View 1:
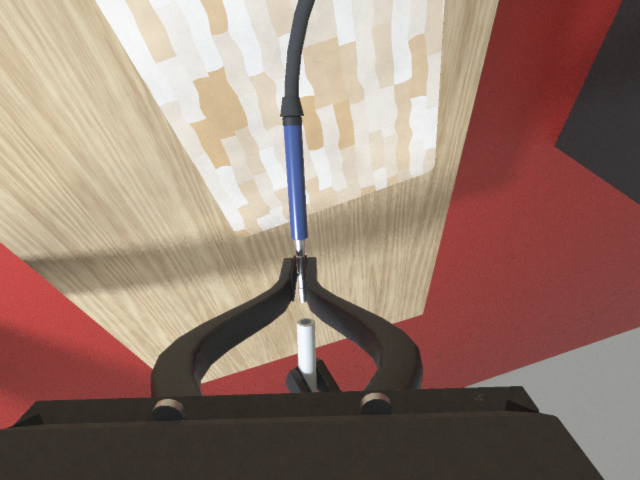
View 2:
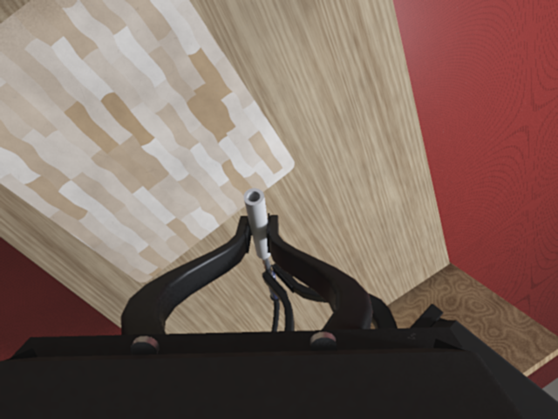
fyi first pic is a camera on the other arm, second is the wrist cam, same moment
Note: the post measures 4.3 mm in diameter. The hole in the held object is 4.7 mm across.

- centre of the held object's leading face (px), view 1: [305, 321]
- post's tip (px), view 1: [303, 300]
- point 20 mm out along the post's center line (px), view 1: [306, 343]
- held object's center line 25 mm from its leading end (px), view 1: [307, 375]
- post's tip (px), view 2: [264, 257]
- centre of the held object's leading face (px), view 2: [263, 252]
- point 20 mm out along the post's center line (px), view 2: [260, 240]
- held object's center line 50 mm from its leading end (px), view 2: [253, 196]
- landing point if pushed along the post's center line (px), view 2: [265, 259]
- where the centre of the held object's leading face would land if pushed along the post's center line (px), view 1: [304, 302]

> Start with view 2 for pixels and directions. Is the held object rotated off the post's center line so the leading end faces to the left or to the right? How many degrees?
left, 2.3°

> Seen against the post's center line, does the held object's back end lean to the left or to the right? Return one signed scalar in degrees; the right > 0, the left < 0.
+2.3

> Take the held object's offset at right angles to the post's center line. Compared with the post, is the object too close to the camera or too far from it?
Too close

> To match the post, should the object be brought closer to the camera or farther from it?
Farther

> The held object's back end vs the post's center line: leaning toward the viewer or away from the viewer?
toward

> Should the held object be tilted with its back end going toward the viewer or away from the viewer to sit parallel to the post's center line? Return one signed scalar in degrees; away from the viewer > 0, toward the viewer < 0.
+2.0
